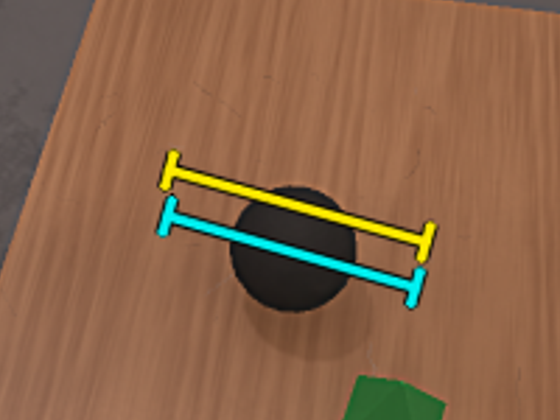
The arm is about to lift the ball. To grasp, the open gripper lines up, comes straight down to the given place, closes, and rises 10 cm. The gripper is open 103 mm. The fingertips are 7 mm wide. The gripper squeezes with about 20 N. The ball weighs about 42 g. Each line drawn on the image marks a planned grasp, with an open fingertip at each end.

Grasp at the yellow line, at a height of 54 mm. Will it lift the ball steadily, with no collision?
No.
